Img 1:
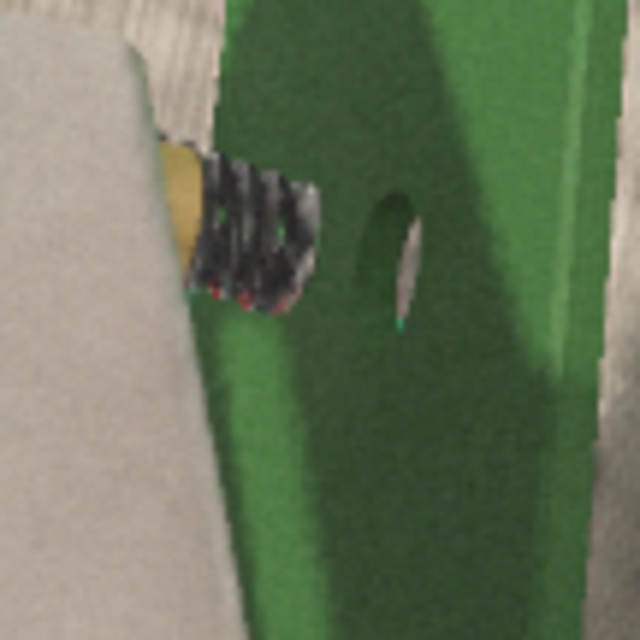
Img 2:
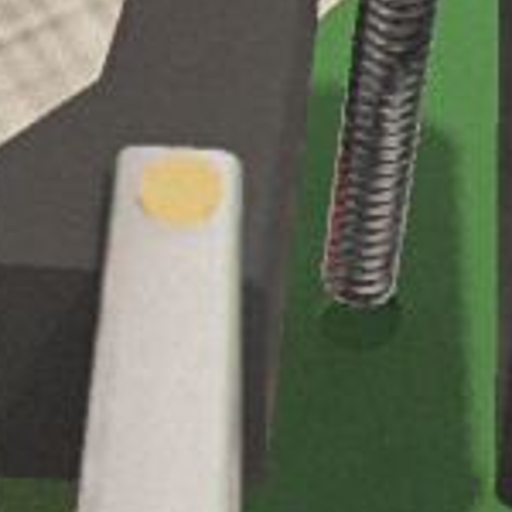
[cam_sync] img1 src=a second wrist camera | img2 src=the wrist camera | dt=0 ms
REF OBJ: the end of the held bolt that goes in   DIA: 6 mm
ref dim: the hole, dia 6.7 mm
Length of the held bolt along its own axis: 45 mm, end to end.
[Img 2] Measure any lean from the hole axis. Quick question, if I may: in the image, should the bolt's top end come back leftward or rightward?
It should come back 4.1° leftward.
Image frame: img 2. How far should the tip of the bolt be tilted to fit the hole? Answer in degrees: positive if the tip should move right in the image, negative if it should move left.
+4.1°
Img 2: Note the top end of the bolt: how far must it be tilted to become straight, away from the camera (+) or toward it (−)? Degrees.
-7.3°
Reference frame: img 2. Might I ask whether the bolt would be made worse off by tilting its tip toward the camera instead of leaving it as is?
Yes
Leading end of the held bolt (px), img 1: (298, 254)
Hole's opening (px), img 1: (384, 270)
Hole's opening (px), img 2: (359, 314)
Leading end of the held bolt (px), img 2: (358, 283)
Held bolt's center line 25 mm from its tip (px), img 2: (393, 28)
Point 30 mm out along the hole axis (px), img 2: (372, 44)
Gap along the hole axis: 3.7 mm
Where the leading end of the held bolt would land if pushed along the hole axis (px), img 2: (356, 313)
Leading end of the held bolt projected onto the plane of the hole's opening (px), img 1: (382, 272)
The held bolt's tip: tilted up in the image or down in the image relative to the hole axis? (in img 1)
Down
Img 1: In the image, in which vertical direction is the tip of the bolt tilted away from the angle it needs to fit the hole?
Down
